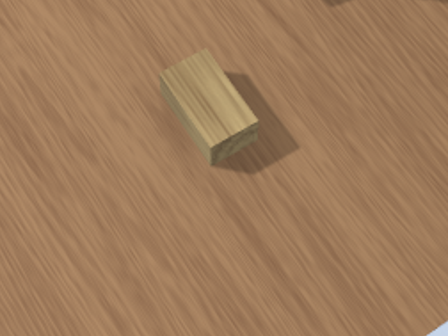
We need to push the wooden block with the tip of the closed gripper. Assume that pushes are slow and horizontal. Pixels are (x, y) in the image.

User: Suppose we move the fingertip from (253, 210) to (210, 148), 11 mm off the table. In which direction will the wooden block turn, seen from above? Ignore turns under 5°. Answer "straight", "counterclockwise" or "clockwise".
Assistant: clockwise
